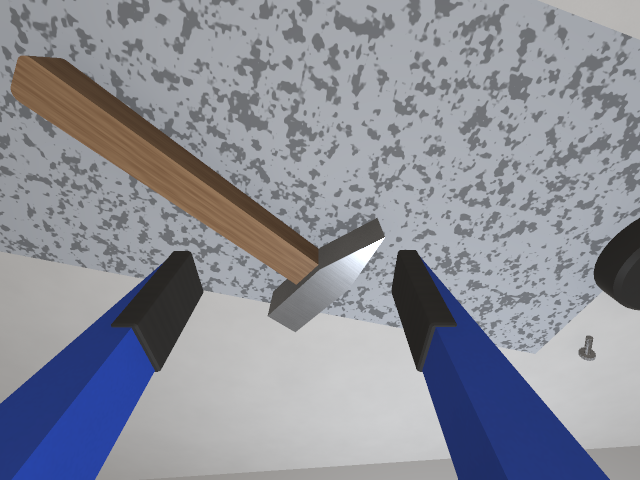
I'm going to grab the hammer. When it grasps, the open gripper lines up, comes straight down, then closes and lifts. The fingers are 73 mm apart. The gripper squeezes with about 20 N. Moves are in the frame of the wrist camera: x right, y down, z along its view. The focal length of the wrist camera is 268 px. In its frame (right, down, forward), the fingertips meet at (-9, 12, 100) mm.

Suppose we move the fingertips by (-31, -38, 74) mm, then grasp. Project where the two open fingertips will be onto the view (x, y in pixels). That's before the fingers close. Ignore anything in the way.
(203, 199) and (315, 199)

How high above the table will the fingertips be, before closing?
10 mm

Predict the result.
A finger hits the hammer on the way in.
